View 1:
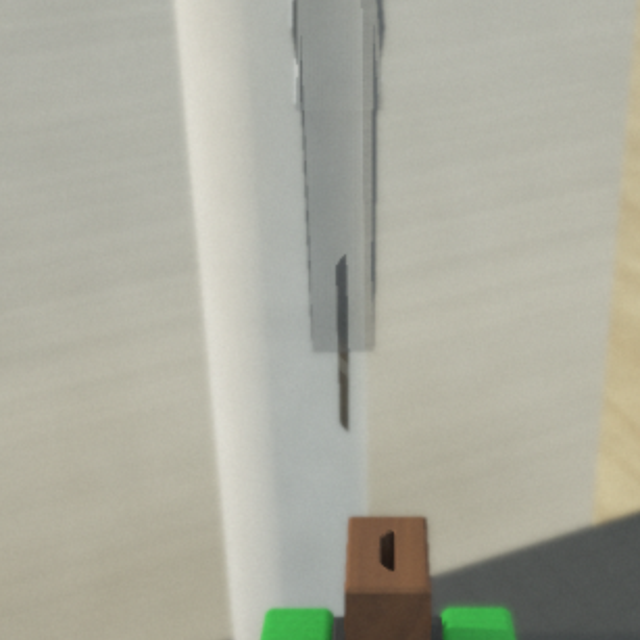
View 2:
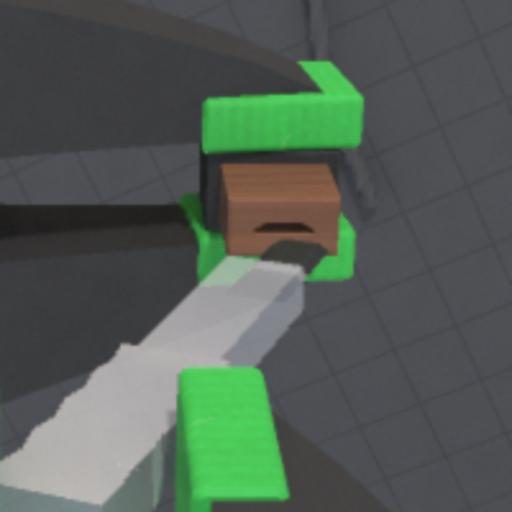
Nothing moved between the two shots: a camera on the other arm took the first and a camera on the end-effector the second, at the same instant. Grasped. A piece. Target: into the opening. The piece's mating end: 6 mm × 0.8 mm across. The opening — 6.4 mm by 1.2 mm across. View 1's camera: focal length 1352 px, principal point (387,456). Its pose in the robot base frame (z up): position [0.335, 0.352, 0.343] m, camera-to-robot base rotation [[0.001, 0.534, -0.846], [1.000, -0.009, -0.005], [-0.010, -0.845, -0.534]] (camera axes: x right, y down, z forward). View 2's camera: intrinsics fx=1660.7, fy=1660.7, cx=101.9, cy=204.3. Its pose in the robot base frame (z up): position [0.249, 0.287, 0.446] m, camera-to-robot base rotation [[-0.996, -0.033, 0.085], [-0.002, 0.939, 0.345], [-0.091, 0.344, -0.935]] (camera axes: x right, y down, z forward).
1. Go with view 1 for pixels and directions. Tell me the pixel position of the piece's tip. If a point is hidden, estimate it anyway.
(343,405)
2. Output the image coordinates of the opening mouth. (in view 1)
(387,549)
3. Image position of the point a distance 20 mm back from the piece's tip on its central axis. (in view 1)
(340,211)
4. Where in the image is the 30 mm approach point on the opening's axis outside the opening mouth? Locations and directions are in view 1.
(387,190)
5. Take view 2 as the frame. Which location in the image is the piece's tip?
(301,244)
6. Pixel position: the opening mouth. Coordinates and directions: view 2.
(283,228)
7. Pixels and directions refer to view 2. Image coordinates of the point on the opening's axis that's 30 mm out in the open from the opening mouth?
(320,349)
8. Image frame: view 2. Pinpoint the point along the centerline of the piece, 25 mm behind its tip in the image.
(207,345)
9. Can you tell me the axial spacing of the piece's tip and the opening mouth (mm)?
13 mm
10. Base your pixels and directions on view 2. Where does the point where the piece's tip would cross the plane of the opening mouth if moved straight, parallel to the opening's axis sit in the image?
(286,199)
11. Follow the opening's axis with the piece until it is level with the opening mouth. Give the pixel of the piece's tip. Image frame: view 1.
(346,548)
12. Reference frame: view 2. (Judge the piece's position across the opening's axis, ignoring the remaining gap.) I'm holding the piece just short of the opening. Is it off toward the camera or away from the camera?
It's off toward the camera.
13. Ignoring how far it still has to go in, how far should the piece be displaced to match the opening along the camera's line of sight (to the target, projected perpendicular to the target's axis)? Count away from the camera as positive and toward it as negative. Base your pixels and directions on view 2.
+3 mm
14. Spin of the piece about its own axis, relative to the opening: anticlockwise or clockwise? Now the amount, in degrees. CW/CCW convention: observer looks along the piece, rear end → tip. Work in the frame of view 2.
Anticlockwise, 3°
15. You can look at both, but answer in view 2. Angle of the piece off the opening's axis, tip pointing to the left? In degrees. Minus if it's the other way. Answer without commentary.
-25
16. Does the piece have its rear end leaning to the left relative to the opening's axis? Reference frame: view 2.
Yes
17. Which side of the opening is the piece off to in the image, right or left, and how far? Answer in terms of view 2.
Right, 1 mm
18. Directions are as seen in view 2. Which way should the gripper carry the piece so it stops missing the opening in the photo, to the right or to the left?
It should carry it to the left.
